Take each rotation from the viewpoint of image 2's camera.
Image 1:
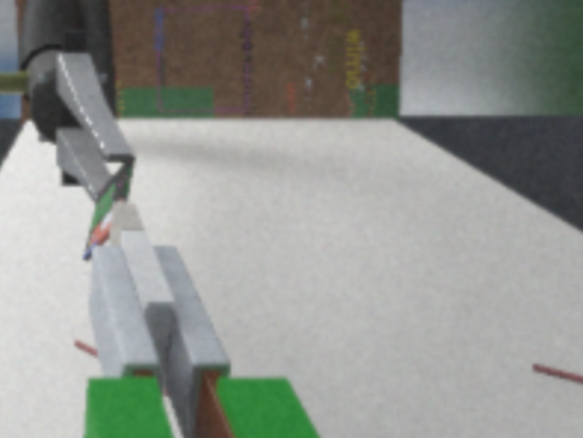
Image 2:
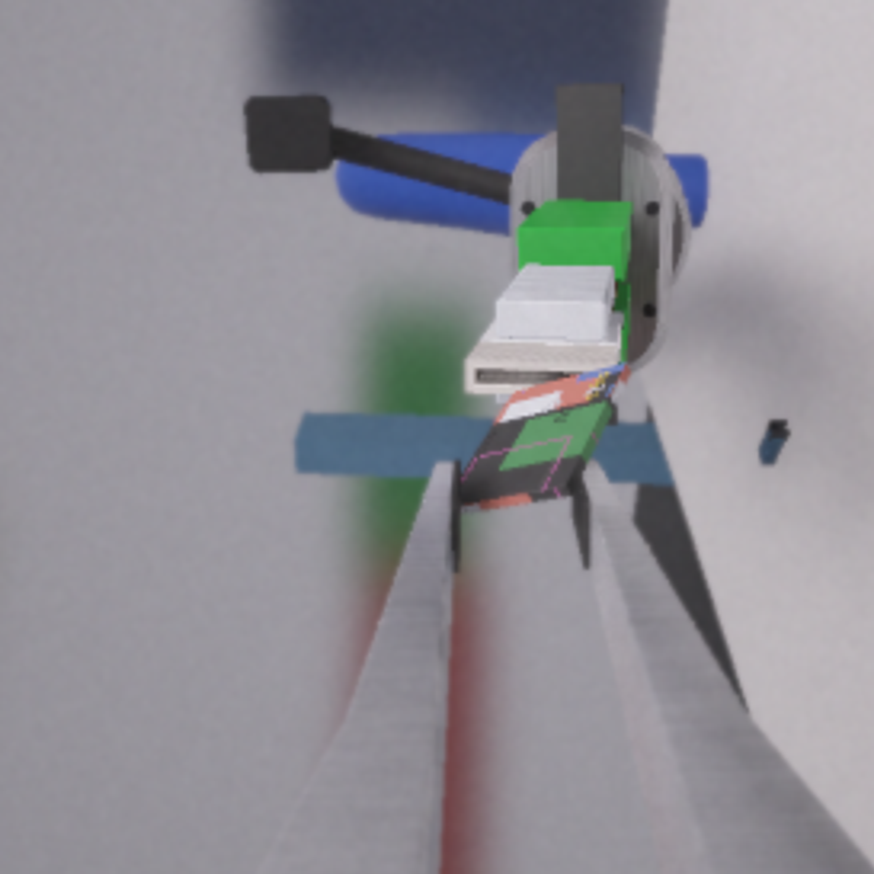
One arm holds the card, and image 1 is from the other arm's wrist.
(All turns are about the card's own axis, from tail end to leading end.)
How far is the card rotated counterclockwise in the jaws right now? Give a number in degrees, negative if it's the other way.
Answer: 31
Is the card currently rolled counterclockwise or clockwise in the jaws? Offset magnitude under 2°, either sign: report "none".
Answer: counterclockwise
